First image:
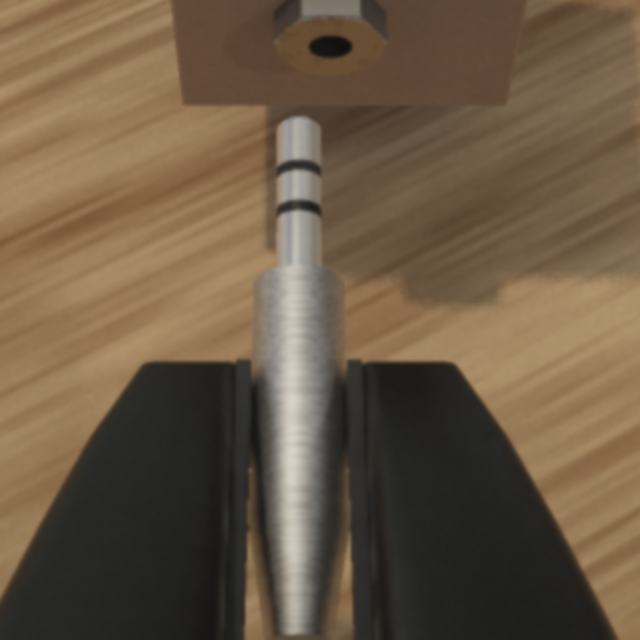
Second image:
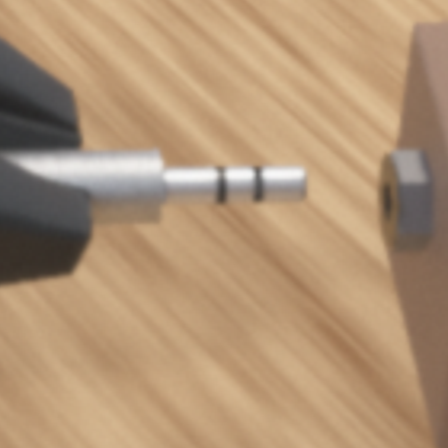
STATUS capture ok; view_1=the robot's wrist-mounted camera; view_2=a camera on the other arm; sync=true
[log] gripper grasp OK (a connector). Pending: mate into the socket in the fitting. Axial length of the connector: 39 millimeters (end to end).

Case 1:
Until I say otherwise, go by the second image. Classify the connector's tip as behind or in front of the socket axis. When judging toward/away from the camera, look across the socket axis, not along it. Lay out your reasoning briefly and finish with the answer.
The second image: tip at (305, 184), socket at (388, 201)
The first image: tip at (299, 123), socket at (330, 46)
Let g be the gap along the axis, d the offset away from the second image's camera, and s the offset downward in the second image
s ≈ -1.8 mm
In the second image it looks 7.7 mm out along the axis: 0.98 g + 0.19 d = 7.7
In the first image it looks -2.7 mm across the axis (right is positive): -0.79 d + 0.61 s = -2.7
Solving: g = 7.5 mm, d = 2.0 mm
Answer: behind
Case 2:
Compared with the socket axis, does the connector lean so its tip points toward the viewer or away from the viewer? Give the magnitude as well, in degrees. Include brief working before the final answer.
If it were straight, the connector would be seen about 81° from end-on
It's seen about 81° from end-on
Its rear end leans 81 - 81 = 0°
Answer: 0°
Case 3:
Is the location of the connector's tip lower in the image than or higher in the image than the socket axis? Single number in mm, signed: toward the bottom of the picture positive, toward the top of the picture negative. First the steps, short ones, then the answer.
Tip at (305, 184), socket at (388, 201)
Gap along the axis ≈ 7.5 mm
Pushed straight in, it lands at (383, 182)
Its miss has a component of 19.0 px toward the top of the picture
Scale that way ≈ 10.6 px/mm
Offset = 19.0 / 10.6 = 1.8 mm
Answer: -1.8
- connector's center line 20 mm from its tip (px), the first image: (299, 360)
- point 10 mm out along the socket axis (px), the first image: (331, 151)
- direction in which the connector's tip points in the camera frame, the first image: [0.00, -0.80, 0.60]
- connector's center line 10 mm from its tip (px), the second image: (200, 185)
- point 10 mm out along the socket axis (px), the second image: (282, 203)
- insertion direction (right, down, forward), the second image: [0.99, -0.02, 0.11]
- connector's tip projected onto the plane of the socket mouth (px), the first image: (299, 45)
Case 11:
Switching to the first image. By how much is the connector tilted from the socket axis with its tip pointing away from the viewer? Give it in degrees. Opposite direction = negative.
0
